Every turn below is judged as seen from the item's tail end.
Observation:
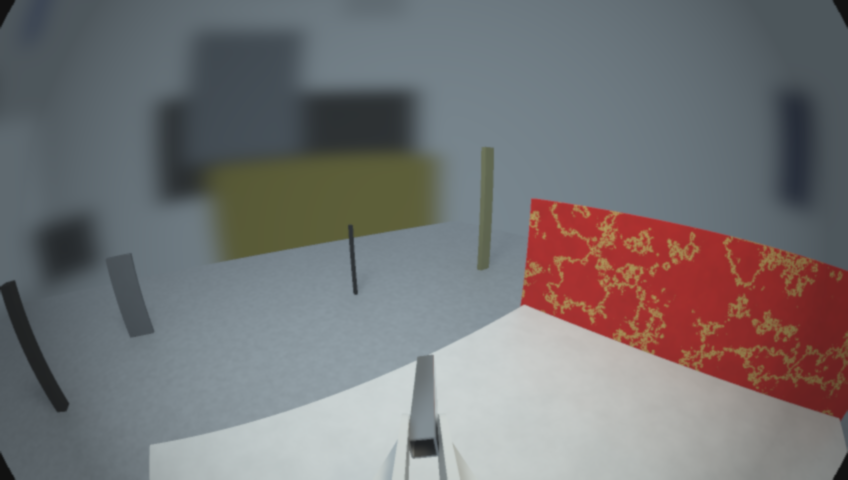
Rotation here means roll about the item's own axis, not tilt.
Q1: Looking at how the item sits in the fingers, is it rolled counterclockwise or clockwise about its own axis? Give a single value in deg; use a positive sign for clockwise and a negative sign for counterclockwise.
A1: -9
